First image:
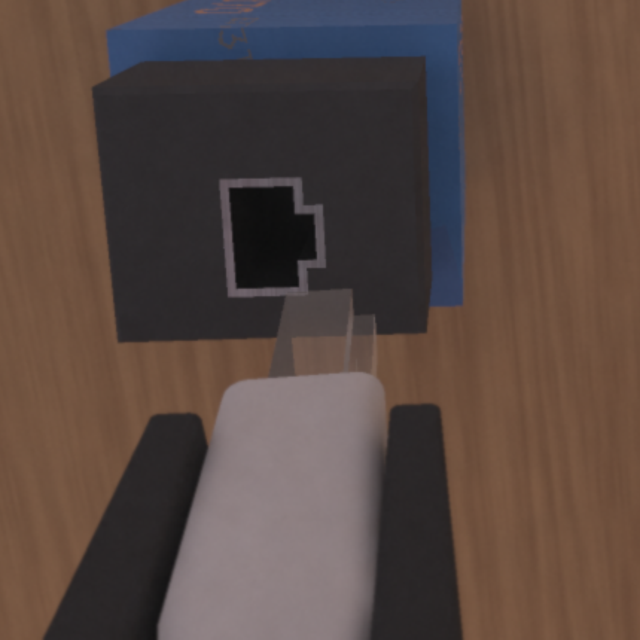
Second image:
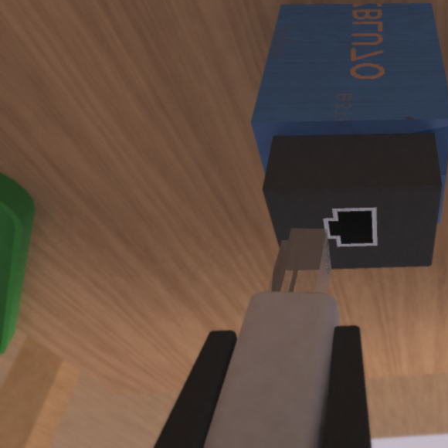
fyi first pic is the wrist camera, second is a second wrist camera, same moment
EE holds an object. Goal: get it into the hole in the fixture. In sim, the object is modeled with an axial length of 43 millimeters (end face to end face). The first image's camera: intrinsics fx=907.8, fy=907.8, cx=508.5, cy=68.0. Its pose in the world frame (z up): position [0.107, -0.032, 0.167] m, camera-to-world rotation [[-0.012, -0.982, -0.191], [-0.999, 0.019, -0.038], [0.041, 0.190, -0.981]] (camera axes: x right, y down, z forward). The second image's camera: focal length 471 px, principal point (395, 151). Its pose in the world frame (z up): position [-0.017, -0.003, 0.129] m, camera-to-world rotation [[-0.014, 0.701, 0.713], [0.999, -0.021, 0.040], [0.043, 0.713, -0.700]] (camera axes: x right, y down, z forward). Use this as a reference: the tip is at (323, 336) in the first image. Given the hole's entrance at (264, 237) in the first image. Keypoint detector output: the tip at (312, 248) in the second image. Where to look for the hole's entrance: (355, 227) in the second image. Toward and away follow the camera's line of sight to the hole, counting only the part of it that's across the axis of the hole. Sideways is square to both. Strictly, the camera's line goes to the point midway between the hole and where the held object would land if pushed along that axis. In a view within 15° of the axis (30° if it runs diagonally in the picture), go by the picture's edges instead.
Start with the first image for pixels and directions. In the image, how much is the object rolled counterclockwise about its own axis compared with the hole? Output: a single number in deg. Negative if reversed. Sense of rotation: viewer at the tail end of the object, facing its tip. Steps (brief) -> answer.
Across its tip, its midline runs from (281, 339) to (365, 333)
Matched to the hole, that would run from (281, 339) to (365, 333)
So it's rolled about 0°
Final answer: 0
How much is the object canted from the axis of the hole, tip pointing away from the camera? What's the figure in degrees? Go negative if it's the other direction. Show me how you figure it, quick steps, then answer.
If it were straight, the object would be seen about 29° from end-on
It's seen about 36° from end-on
Its tail end leans 36 - 29 = 7° away from the camera, so its tip points towards the camera
Final answer: -7
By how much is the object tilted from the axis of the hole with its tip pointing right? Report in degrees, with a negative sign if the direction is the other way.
-7
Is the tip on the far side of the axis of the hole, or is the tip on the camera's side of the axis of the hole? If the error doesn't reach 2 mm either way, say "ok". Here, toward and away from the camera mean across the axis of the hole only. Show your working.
The first image: tip at (323, 336), hole at (264, 237)
The second image: tip at (312, 248), hole at (355, 227)
Let g be the gap along the axis, d the offset away from the first image's camera, and s the offset to the right in the first image
s ≈ 10.3 mm
In the first image it looks 5.9 mm out along the axis: 0.42 g + 0.9 d - 0.1 s = 5.9
In the second image it looks 4.0 mm out along the axis: 0.82 g - 0.53 d - 0.22 s = 4.0
Solving: g = 9.7 mm, d = 3.2 mm
Final answer: Far side
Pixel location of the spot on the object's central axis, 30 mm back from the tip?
(288, 582)
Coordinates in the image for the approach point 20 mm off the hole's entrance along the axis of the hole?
(216, 318)
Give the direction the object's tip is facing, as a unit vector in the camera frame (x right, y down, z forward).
[-0.10, -0.34, 0.94]
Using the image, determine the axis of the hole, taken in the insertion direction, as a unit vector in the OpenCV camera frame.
[-0.04, -0.19, 0.98]
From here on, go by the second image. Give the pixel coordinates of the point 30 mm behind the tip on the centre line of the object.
(278, 410)
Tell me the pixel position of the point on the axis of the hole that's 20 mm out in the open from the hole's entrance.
(354, 315)
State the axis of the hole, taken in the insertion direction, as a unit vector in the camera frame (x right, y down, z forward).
[-0.04, -0.71, 0.70]
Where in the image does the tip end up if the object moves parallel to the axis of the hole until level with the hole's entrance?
(316, 208)
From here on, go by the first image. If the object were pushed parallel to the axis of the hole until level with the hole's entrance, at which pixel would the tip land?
(337, 295)
